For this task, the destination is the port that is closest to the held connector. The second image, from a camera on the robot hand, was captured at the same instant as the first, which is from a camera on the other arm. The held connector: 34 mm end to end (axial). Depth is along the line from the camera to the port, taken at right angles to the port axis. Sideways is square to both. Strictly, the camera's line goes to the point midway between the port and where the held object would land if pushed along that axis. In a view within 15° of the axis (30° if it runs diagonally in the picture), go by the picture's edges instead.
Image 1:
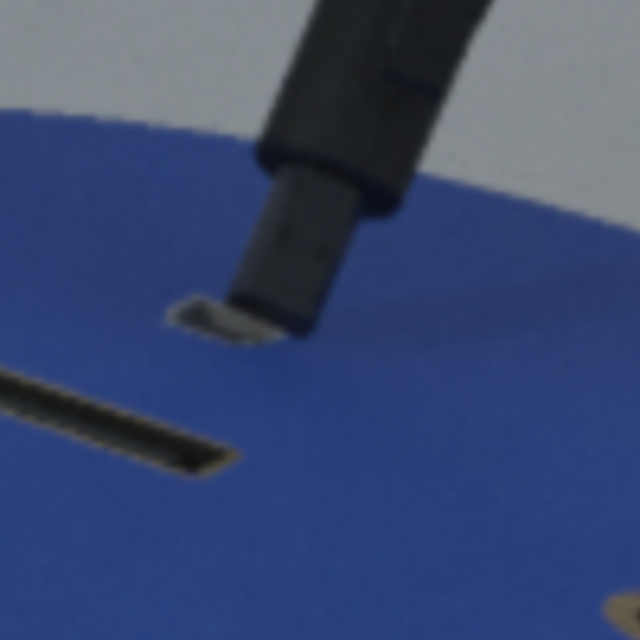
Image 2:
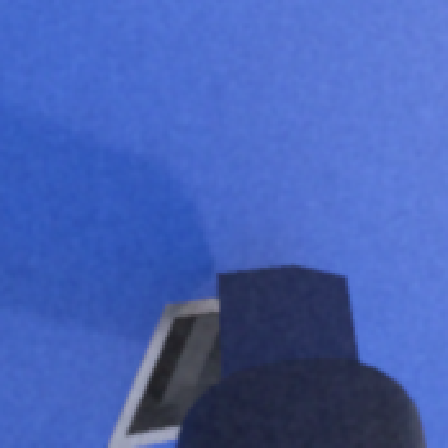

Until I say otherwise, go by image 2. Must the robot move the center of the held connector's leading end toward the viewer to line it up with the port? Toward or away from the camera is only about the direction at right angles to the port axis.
No

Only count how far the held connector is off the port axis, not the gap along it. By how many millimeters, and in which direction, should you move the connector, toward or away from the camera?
1.4 mm away from the camera

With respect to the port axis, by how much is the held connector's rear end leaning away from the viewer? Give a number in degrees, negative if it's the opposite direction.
-27

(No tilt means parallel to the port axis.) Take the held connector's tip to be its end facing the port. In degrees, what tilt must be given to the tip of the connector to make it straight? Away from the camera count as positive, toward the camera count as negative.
-27°
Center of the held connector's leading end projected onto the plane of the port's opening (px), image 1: [263, 345]

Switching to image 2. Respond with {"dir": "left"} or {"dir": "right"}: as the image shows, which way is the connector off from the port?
{"dir": "right"}
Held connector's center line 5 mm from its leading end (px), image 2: [292, 378]
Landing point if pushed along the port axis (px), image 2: [260, 293]
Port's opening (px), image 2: [200, 368]

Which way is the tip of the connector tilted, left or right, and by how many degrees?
Right, 21 degrees

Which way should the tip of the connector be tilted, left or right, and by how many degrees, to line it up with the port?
Left, 21 degrees
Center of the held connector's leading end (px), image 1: [270, 315]
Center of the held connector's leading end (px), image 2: [287, 323]

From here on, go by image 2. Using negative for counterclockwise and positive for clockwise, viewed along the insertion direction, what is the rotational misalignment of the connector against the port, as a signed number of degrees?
-26°

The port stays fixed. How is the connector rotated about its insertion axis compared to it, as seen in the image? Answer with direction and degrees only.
counterclockwise 26 degrees
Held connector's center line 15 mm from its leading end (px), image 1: [338, 152]
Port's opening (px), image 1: [224, 323]

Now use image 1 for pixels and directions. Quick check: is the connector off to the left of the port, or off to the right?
It's off to the right.

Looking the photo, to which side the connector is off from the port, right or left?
Right
